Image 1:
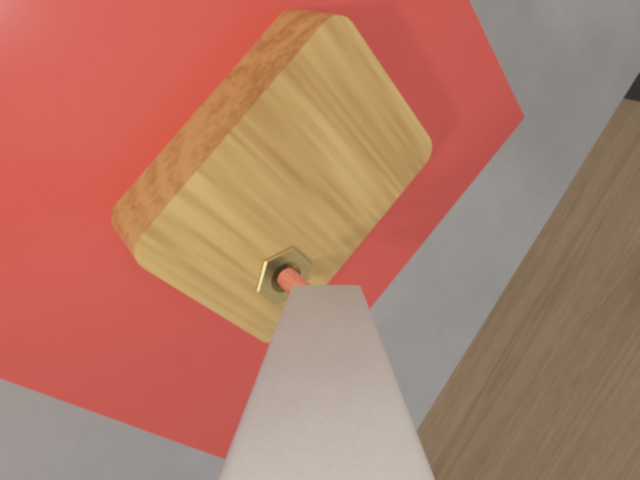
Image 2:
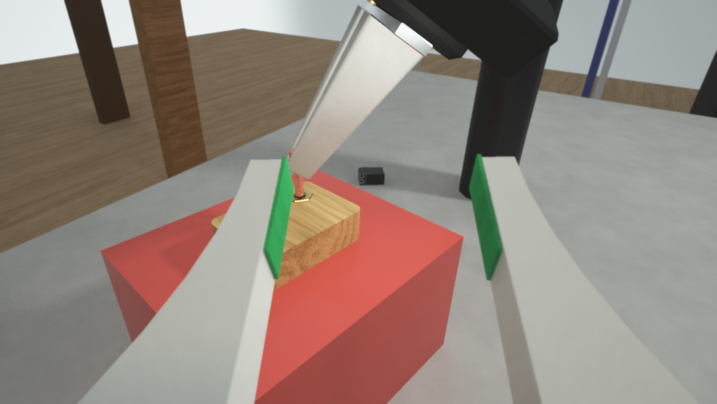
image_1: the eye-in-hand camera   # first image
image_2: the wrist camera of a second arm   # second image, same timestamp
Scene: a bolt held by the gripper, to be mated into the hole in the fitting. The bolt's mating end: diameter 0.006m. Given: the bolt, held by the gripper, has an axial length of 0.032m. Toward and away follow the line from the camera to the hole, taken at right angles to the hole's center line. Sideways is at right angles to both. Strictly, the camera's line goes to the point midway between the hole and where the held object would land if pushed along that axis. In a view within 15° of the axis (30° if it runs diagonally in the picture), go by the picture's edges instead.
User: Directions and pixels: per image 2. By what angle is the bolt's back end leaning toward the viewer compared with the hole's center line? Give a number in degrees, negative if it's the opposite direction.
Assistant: 0
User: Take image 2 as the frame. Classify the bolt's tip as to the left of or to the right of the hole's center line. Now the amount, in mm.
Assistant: left, 0.1 mm
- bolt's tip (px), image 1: (286,277)
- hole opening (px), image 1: (286,277)
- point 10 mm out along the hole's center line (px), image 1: (304,294)
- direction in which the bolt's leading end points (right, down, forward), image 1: [-0.54, -0.38, 0.75]
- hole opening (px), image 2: (299,194)
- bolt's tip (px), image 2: (299,194)
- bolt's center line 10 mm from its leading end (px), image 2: (298,181)
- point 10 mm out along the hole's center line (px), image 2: (299,181)
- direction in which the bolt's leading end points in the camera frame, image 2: [-0.03, 0.86, 0.50]
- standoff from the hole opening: 0.2 mm
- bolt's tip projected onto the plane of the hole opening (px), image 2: (299,194)
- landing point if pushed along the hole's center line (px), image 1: (286,277)
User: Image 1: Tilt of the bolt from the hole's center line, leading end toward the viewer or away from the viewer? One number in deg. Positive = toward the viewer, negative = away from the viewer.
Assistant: 0
